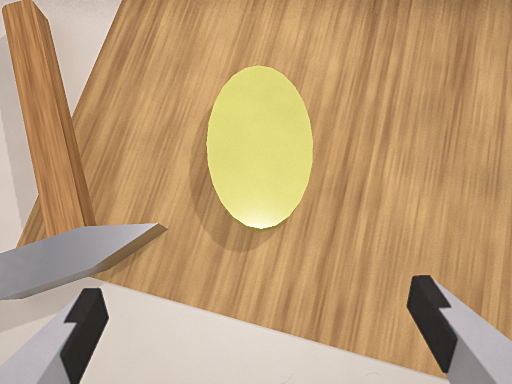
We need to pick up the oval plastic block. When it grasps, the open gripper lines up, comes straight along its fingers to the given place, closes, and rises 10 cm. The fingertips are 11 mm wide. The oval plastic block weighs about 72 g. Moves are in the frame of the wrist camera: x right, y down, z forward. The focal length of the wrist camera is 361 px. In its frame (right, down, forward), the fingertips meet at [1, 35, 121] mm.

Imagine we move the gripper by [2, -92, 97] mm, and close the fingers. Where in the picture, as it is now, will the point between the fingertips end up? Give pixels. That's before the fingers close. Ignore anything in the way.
[260, 97]

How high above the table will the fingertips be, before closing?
30 mm

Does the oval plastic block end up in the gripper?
No.

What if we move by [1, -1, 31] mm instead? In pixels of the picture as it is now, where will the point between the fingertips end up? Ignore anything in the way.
[260, 272]

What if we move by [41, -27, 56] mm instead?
[339, 207]

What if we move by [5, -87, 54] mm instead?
[268, 83]

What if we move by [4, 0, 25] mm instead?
[266, 278]

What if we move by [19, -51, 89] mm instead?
[289, 165]

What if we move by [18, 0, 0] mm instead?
[311, 297]

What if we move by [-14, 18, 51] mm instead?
[227, 304]
